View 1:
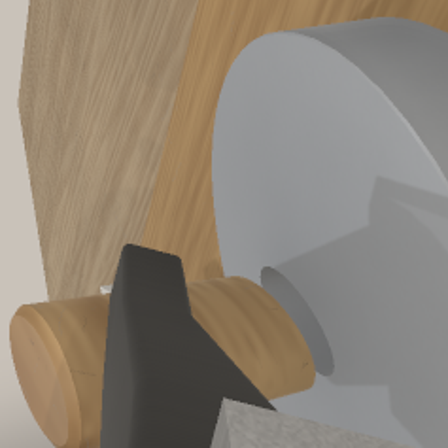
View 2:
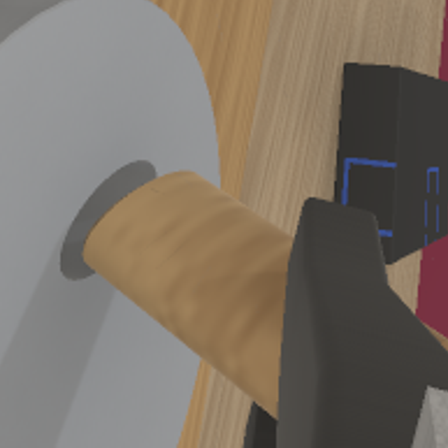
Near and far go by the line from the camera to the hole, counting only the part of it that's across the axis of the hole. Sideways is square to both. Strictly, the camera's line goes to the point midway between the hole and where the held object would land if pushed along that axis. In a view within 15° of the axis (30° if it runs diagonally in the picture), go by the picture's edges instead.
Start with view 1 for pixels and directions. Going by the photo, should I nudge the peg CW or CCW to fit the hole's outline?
Nudge it 5° CCW.

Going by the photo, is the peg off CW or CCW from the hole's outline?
It's off 5° CW.

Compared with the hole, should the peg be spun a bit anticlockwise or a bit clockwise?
anticlockwise

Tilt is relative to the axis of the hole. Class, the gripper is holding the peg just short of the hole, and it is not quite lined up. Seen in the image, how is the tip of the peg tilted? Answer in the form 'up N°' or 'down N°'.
down 3°

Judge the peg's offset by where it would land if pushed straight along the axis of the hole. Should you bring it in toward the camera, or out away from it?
In toward the camera

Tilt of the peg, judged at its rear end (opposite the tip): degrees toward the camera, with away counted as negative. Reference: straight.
20°

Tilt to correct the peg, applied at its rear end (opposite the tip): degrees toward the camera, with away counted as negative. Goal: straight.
-20°
